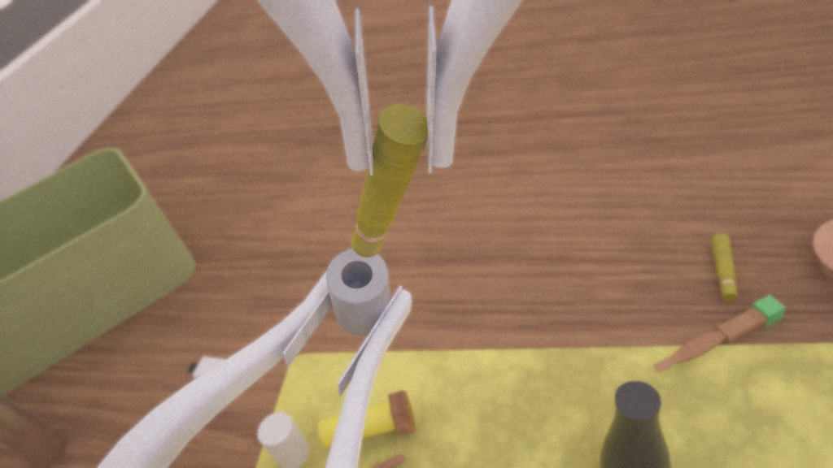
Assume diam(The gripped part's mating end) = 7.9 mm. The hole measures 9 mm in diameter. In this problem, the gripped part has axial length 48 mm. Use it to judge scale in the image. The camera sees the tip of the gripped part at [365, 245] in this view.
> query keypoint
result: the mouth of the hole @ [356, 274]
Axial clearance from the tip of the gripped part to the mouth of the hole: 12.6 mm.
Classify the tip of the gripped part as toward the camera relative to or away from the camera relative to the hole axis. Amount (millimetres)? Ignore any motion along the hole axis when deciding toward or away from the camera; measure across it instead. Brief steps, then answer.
Tip at [365, 245], hole at [356, 274]
Gap along the axis ≈ 12.6 mm
Pushed straight in, it lands at [369, 268]
Its miss has a component of 4.3 px away from the camera
Scale that way ≈ 3.08 px/mm
Offset = 4.3 / 3.08 = 1.4 mm
=> away, 1.4 mm
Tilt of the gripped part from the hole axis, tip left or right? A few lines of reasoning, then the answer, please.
Tip at [365, 245]
30 mm back along its center line: [387, 178]
If it were straight, that would be at [356, 177]
The difference has a component of 30.9 px right
At about 4.41 px/mm, that's 30.9 / 4.41 = 7.0 mm
Its tail end leans asin(7.0 / 30) = 13° that way, so its tip points left
=> left
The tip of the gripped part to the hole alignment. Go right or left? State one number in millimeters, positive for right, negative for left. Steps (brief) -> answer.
Tip at [365, 245], hole at [356, 274]
Gap along the axis ≈ 12.6 mm
Pushed straight in, it lands at [369, 268]
Its miss has a component of 13.1 px right
Scale that way ≈ 3.54 px/mm
Offset = 13.1 / 3.54 = 3.7 mm
=> -3.7
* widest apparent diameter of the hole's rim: 32 px
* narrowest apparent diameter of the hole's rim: 28 px
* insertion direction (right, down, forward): [0.00, 0.53, 0.85]
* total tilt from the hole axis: 14°
